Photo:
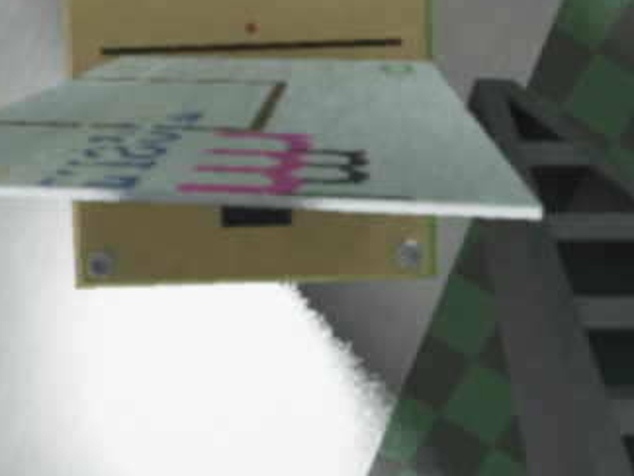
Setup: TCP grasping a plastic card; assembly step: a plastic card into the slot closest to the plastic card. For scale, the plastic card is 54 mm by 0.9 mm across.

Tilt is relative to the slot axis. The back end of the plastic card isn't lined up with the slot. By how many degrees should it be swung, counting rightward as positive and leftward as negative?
+8°
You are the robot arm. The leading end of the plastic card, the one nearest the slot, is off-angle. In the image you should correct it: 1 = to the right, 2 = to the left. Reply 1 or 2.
2
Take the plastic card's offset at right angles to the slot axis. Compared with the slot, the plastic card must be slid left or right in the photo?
Left
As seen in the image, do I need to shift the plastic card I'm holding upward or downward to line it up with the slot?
upward
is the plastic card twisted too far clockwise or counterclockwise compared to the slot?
clockwise
